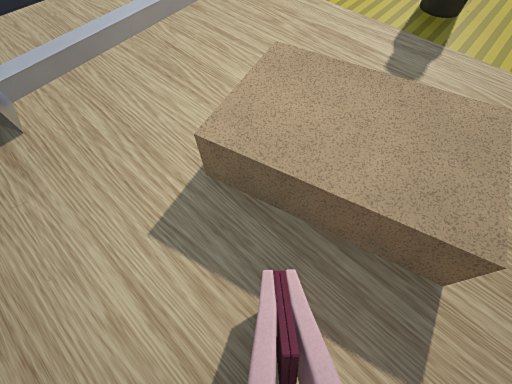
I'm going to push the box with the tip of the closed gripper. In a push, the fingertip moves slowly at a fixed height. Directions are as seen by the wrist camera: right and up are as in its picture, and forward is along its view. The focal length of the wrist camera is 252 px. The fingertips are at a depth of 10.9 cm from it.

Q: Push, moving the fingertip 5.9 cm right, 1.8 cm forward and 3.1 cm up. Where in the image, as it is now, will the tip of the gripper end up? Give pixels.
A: (391, 213)

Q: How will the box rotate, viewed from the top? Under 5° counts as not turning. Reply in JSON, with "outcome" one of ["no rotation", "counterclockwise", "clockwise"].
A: {"outcome": "counterclockwise"}

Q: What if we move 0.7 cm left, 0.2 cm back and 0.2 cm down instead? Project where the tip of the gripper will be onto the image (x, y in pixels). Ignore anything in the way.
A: (262, 294)

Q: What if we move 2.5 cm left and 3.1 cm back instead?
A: (207, 326)

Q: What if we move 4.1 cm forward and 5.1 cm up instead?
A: (272, 176)
